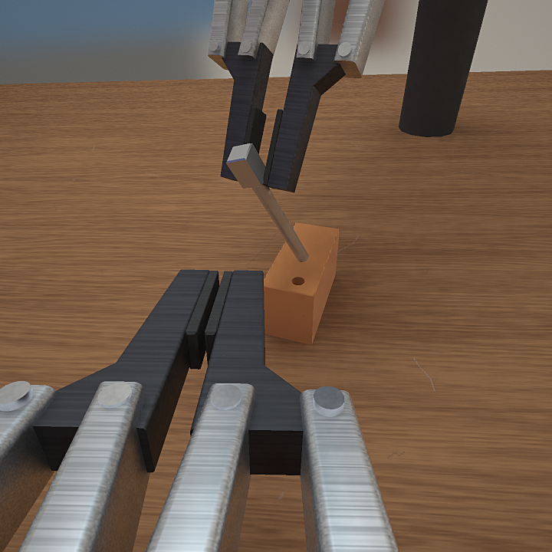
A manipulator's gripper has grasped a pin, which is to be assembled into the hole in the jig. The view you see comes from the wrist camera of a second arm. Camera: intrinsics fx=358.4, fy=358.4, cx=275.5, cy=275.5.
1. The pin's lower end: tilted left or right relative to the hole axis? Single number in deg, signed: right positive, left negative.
+21
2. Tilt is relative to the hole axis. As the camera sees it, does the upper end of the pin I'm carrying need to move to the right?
Yes
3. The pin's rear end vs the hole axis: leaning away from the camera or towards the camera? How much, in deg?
towards, 18 deg
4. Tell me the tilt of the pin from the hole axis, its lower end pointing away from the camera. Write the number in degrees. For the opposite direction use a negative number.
+18
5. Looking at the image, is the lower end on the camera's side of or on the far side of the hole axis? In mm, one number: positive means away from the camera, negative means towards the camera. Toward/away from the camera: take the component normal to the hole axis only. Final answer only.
+3.5
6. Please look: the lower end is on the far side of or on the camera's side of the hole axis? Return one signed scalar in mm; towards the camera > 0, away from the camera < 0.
-3.5
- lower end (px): (303, 257)
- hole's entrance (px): (298, 281)
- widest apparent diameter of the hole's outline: 13 px
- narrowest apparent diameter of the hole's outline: 8 px
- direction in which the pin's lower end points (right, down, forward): [0.40, 0.52, 0.76]
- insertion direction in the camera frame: [0.03, 0.77, 0.63]
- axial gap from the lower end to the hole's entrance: 13.2 mm
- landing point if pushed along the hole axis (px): (302, 276)
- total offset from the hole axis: 4.3 mm
